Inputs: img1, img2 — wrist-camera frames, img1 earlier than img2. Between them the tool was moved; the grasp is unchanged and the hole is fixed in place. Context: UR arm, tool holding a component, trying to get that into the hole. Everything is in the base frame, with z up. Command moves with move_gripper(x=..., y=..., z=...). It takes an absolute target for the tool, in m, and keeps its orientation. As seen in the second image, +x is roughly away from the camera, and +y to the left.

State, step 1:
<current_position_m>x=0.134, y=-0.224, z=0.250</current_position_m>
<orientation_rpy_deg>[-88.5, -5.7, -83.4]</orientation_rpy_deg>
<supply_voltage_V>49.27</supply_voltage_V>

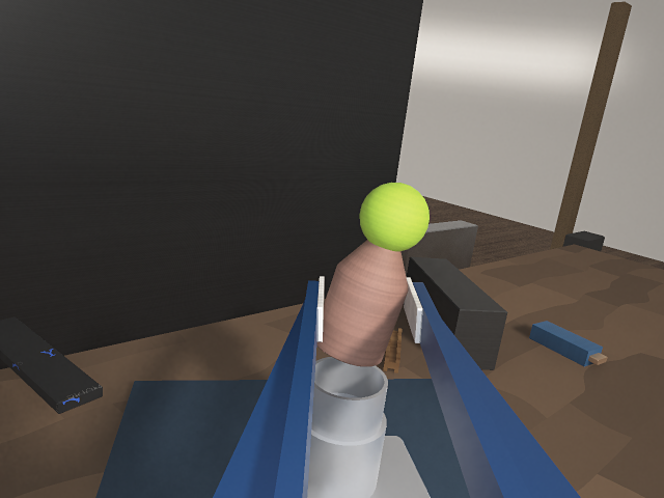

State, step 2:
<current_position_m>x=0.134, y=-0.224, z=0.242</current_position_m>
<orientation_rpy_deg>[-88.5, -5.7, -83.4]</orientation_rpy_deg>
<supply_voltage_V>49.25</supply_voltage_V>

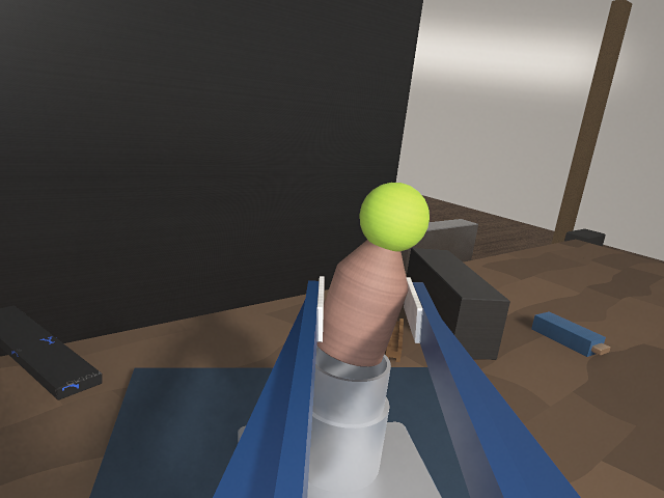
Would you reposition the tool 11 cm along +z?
move_gripper(x=0.134, y=-0.224, z=0.352)
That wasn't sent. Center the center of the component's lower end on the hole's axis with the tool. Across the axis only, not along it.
move_gripper(x=0.137, y=-0.226, z=0.242)
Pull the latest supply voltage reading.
49.25 V
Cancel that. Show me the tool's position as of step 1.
x=0.134, y=-0.224, z=0.250
